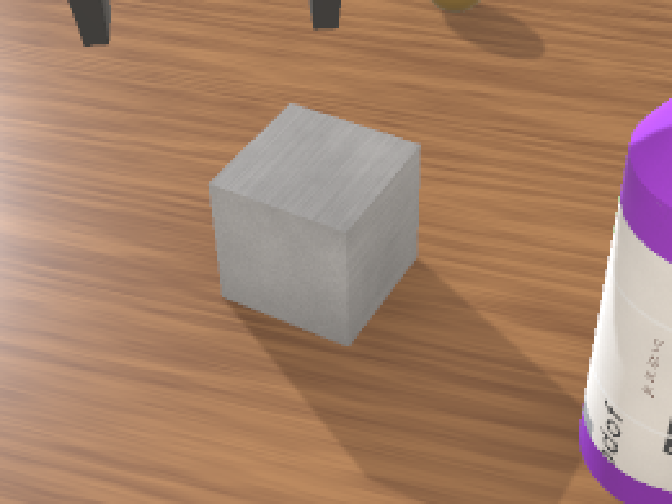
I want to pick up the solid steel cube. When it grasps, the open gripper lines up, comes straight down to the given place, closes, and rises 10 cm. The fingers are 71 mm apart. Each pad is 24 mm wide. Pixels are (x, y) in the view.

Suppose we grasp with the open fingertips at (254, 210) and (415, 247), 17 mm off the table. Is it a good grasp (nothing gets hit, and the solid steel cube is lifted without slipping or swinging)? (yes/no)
no
